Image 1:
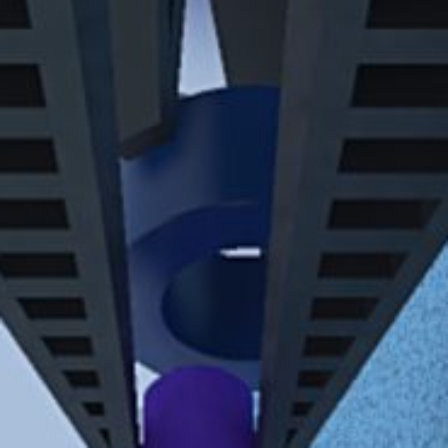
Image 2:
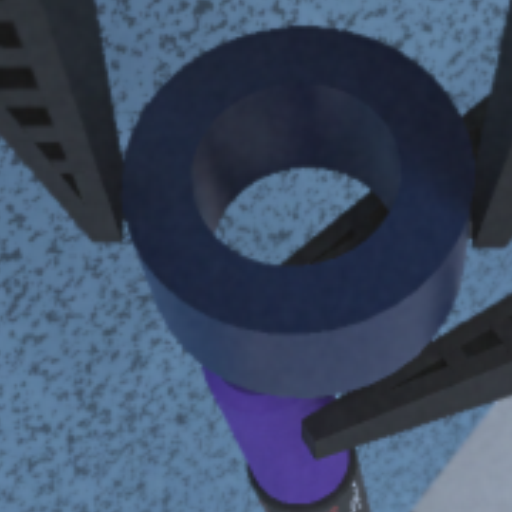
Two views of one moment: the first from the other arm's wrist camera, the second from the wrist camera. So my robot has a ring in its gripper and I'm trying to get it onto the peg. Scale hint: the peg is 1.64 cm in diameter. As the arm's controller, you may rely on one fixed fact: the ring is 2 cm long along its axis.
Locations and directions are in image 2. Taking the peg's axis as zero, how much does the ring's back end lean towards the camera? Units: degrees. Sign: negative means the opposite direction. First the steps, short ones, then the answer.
If it were straight, the ring would be seen about 26° from end-on
It's seen about 27° from end-on
Its back end leans 27 - 26 = 1° away from the camera, so its leading end points towards the camera
So: -1
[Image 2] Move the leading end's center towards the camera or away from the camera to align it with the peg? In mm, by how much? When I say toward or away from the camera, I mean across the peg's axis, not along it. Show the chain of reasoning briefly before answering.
Image 2: leading end at (305, 249), peg at (259, 351)
Image 1: leading end at (248, 309), peg at (198, 391)
Let g be the gap along the axis, d the offset away from image 2's camera, and s the offset to the right in image 2
s ≈ 9.6 mm
In image 2 it looks 10.3 mm out along the axis: 0.38 g + 0.92 d - 0.07 s = 10.3
In image 1 it looks 11.3 mm out along the axis: 0.79 g + 0.16 d + 0.59 s = 11.3
Solving: g = 5.1 mm, d = 9.8 mm
So: 9.8 mm towards
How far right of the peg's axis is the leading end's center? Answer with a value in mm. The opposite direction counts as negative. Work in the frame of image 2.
9.6
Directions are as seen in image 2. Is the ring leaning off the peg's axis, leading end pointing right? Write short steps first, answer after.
Leading end at (305, 249)
20 mm back along its center line: (295, 173)
If it were straight, that would be at (287, 177)
The difference has a component of 9.1 px right
At about 8.49 px/mm, that's 9.1 / 8.49 = 1.1 mm
Its back end leans asin(1.1 / 20) = 3° that way, so its leading end points left
So: no
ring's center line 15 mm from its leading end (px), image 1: (246, 226)
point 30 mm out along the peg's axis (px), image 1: (198, 240)
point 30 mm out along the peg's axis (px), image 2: (223, 256)
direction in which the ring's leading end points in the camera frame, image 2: [0.09, 0.42, 0.90]
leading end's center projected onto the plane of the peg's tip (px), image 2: (309, 266)
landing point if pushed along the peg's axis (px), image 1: (248, 338)
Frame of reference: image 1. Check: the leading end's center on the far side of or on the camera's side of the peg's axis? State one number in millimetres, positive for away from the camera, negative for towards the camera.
-11.6
